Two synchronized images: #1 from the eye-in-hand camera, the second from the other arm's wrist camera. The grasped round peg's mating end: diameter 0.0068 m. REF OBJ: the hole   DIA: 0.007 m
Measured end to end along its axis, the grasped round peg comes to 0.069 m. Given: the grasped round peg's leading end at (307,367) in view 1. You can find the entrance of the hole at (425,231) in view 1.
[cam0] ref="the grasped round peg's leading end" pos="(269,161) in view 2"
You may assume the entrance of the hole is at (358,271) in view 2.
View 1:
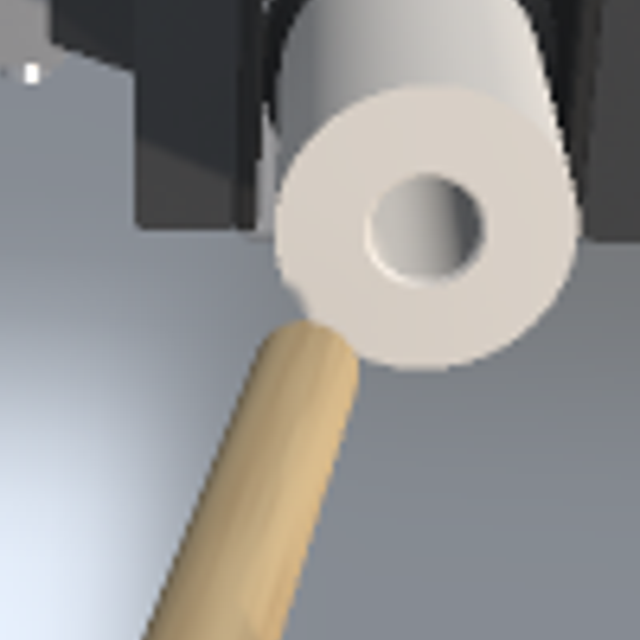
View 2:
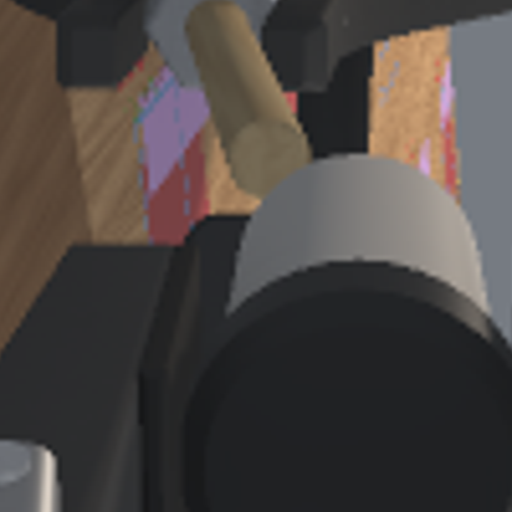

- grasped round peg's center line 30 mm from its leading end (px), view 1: (228,591)
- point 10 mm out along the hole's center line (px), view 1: (431,291)
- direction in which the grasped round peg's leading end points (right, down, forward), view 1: [0.21, -0.47, 0.86]
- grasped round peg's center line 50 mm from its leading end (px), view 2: (222,43)
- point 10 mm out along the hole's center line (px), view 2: (358,235)
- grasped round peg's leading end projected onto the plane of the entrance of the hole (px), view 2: (267,173)
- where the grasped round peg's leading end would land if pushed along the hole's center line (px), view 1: (307,343)
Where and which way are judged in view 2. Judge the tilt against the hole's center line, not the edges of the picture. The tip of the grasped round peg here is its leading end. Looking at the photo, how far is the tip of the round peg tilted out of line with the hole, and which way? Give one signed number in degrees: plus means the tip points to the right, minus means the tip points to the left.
8°
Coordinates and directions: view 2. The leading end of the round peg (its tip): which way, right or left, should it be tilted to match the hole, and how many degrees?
Left, 8°
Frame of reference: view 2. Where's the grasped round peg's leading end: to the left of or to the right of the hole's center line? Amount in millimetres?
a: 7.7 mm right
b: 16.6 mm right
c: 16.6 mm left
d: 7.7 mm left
d
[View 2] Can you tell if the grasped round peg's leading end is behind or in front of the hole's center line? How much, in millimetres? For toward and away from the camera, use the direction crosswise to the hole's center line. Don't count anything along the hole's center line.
in front, 7.4 mm
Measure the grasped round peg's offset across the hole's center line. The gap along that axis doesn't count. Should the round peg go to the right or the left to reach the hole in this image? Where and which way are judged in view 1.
The right
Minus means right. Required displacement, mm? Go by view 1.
-7.8 mm
